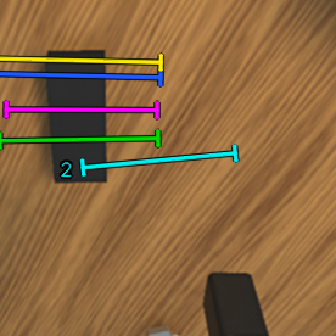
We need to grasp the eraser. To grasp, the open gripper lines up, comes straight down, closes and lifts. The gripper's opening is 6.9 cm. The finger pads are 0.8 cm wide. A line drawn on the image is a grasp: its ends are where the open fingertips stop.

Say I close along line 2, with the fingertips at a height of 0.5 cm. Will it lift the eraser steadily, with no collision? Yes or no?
No
